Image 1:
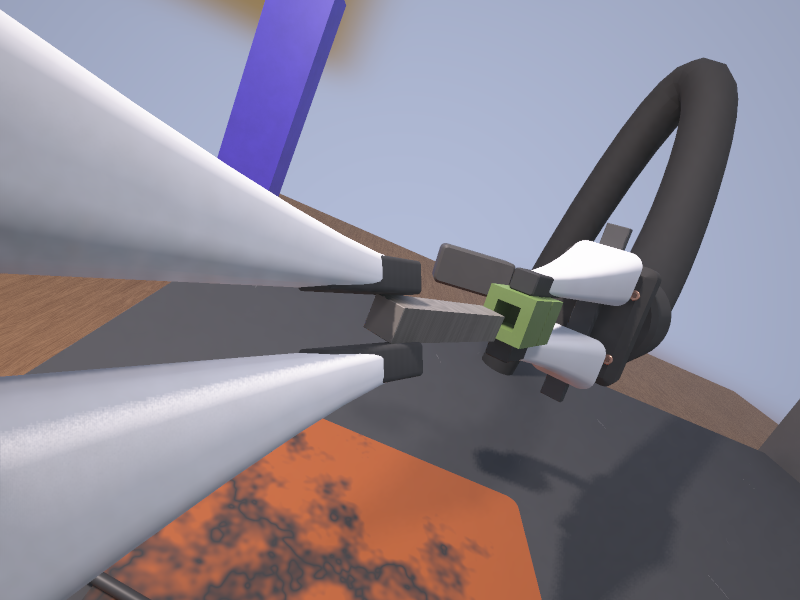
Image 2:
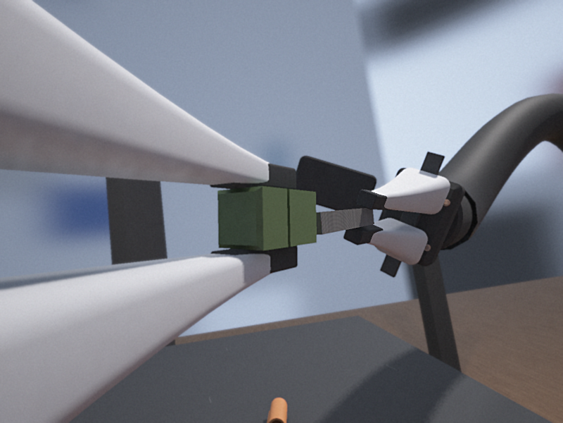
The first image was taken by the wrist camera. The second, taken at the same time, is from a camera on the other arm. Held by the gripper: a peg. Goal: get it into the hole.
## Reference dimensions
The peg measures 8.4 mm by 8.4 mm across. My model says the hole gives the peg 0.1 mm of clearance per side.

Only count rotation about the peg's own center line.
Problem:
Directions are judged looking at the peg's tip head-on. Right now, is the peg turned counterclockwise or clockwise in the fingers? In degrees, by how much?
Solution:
counterclockwise, 25.8°
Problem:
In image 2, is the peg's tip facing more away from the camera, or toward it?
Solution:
toward
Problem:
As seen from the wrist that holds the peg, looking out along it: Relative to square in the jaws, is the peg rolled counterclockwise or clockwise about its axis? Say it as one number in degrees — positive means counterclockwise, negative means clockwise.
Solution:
-25.8
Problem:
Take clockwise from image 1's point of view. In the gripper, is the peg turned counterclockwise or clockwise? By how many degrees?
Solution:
clockwise, 25.8°
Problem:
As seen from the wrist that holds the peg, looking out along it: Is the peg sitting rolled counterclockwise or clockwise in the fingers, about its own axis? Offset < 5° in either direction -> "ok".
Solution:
clockwise
